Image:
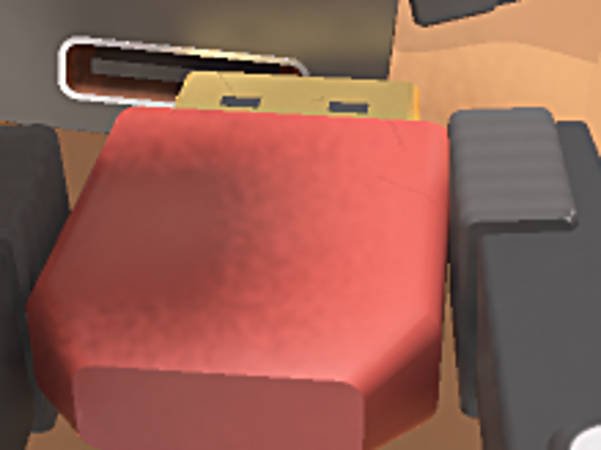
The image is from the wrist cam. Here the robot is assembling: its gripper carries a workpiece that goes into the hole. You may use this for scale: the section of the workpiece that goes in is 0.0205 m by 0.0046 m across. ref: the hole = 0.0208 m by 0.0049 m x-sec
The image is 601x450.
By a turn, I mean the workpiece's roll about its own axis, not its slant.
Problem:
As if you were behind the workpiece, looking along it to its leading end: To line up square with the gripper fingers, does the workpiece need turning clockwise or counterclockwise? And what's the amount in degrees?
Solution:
counterclockwise, 3°
